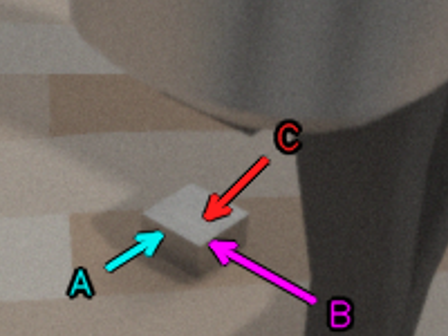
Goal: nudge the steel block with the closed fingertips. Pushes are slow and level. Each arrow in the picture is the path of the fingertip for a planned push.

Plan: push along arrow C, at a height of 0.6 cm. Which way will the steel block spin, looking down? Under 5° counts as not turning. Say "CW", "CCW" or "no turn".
no turn
